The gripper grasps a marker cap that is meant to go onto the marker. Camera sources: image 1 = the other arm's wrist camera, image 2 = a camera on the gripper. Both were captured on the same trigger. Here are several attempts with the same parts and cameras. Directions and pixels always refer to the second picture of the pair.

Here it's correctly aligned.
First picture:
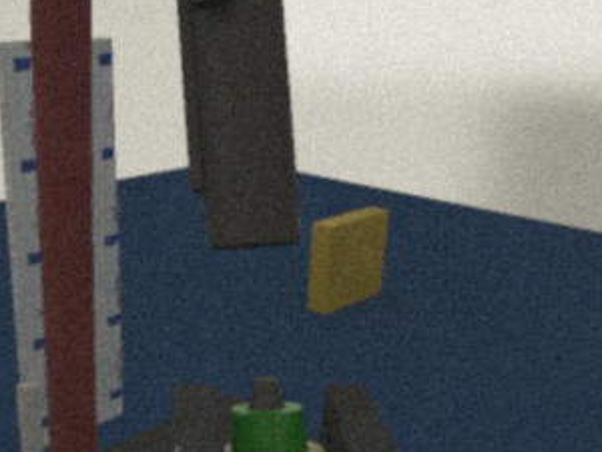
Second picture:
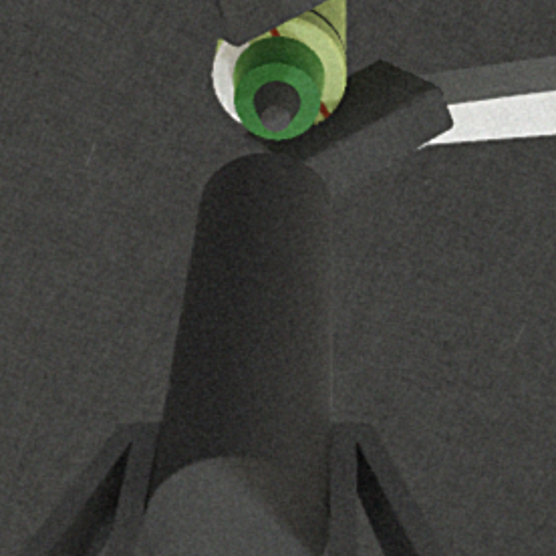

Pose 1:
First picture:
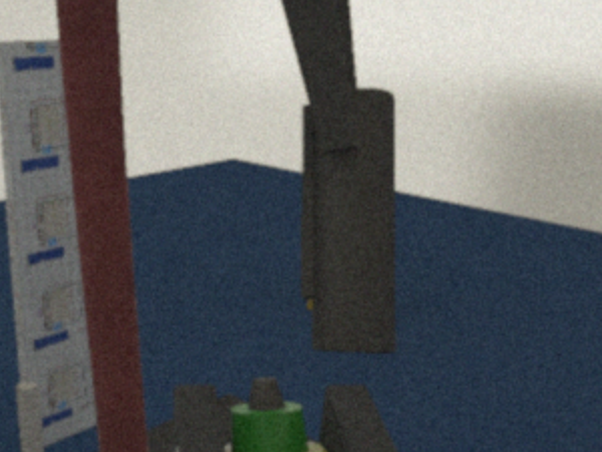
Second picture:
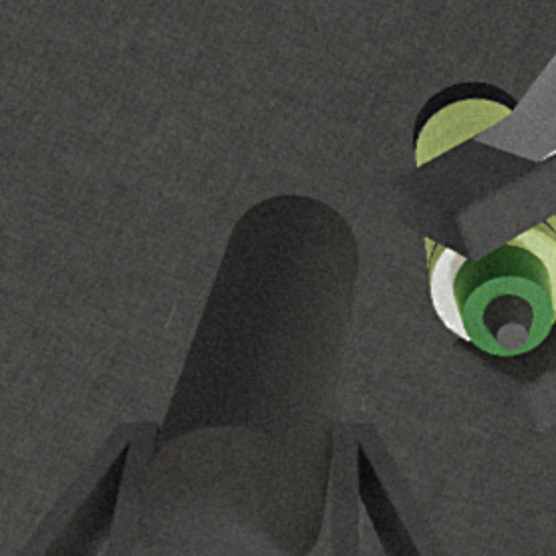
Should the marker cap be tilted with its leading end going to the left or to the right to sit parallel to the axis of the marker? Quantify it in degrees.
4 deg left
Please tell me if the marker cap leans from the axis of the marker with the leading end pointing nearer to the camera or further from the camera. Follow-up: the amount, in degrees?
4 deg further
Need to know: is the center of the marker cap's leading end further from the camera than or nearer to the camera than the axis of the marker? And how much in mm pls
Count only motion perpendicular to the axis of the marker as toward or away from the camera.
15.9 mm nearer
